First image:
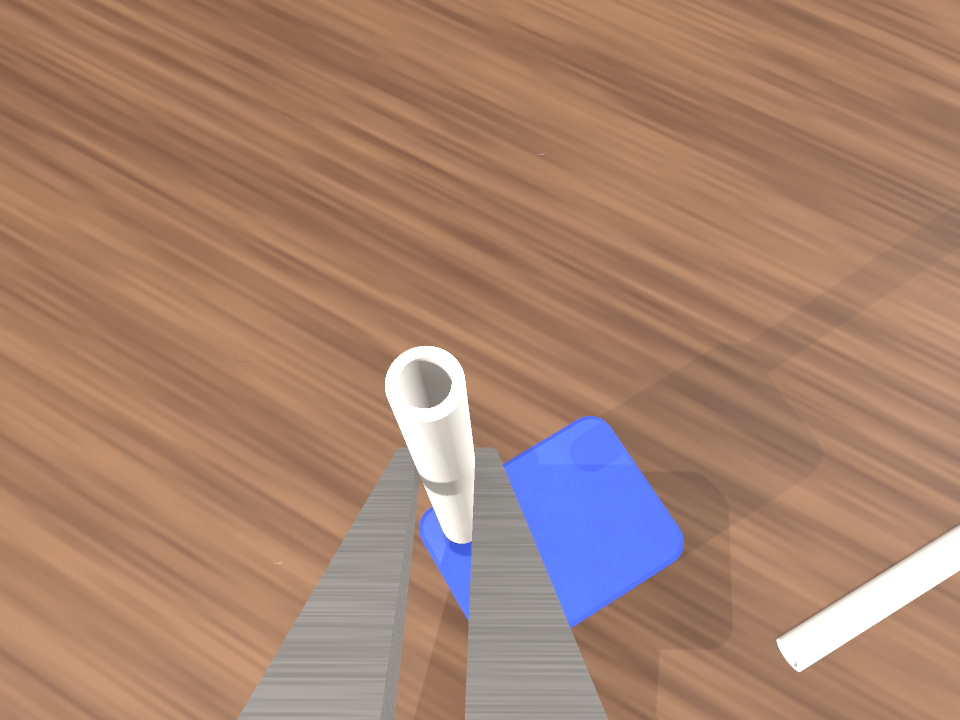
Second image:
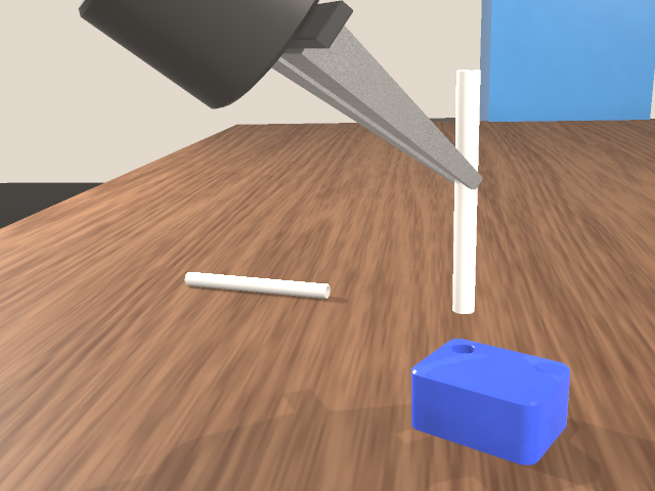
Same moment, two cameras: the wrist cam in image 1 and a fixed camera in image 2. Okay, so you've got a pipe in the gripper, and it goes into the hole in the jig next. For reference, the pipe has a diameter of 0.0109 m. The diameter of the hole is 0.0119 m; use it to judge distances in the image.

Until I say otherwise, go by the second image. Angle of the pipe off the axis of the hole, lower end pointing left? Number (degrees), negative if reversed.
0
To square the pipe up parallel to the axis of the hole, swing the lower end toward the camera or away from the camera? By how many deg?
0°
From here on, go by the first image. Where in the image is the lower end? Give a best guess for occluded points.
[462, 522]
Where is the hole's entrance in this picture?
[465, 533]
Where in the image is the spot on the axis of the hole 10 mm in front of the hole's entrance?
[464, 528]
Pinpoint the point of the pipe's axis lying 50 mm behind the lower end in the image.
[451, 484]
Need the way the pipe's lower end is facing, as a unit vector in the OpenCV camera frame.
[0.02, 0.33, 0.94]
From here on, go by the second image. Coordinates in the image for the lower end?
[463, 310]
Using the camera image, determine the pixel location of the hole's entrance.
[463, 348]
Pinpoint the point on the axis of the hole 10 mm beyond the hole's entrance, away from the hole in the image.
[463, 330]
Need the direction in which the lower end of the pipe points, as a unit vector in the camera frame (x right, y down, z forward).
[0.03, 0.96, 0.28]
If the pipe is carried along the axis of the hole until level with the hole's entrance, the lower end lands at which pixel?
[462, 348]
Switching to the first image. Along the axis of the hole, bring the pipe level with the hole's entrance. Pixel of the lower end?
[465, 534]
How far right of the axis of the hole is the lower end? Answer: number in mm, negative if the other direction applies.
-0.1
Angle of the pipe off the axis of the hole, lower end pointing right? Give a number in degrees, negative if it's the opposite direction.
0
